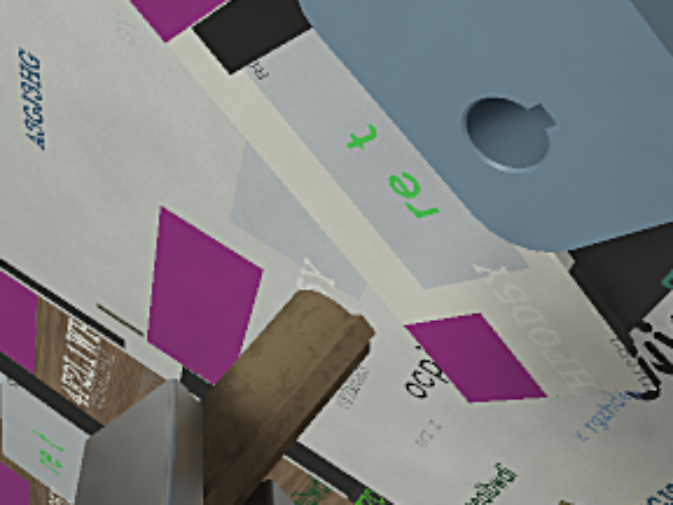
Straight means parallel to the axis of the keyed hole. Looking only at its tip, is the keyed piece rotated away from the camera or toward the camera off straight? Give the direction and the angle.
Toward the camera, 6°

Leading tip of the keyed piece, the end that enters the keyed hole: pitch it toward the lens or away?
Away

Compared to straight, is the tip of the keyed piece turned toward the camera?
Yes

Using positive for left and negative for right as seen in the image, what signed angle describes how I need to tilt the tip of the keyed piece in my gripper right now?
4°

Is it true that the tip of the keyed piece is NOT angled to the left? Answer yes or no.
yes

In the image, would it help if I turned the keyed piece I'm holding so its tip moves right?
No

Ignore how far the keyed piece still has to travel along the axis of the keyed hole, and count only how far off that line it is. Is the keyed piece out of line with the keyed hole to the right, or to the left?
left

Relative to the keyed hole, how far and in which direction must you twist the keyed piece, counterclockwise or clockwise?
Twist it 5° counterclockwise.

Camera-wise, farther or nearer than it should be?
Nearer
